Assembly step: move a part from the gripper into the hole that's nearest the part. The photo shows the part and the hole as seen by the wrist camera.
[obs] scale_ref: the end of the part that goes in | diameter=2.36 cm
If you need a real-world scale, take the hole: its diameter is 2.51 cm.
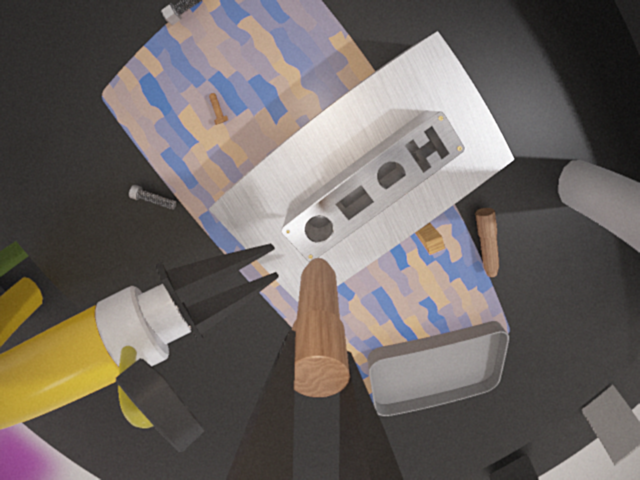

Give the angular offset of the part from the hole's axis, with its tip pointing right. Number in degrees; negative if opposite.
0.1

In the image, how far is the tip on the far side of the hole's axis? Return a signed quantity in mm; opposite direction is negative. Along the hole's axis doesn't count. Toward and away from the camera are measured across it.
1.3

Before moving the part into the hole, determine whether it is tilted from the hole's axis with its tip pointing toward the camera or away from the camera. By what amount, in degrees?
Away, 0.1°

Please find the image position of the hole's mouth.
[319, 229]

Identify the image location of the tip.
[318, 267]

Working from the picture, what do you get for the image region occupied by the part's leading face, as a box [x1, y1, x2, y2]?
[307, 257, 329, 277]

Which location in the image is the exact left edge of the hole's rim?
[305, 229]

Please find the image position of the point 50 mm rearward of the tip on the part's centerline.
[318, 309]

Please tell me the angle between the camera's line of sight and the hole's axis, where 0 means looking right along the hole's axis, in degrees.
21.6°

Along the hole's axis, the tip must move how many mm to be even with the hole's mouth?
69.2 mm

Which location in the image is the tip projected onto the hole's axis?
[319, 266]

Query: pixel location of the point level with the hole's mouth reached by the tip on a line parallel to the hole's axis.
[318, 230]

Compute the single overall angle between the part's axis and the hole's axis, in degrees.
0.1°
